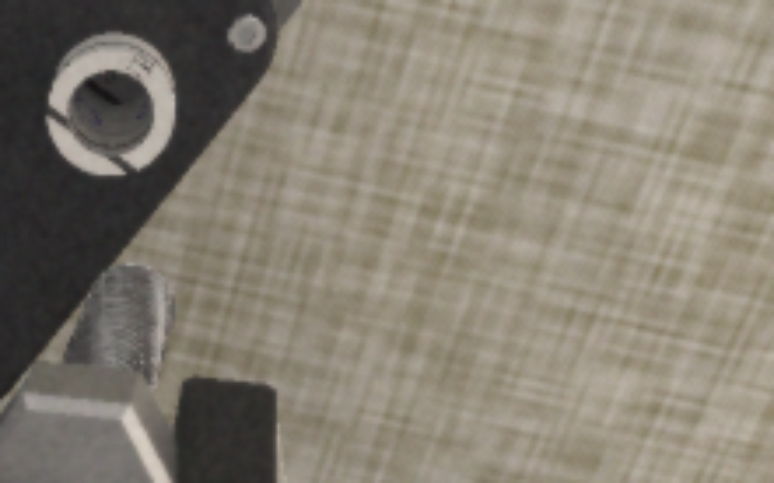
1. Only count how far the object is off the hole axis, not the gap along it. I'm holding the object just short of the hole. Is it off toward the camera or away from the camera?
It's off away from the camera.
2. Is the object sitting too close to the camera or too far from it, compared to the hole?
Too far
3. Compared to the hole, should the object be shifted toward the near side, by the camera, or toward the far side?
Toward the near side, 15 mm.
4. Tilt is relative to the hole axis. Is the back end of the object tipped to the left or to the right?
left
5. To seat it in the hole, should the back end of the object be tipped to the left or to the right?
right
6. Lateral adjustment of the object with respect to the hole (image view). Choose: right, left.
Left
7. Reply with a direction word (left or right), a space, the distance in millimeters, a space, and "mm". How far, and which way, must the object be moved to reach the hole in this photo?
left 4 mm
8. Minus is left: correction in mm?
-4 mm
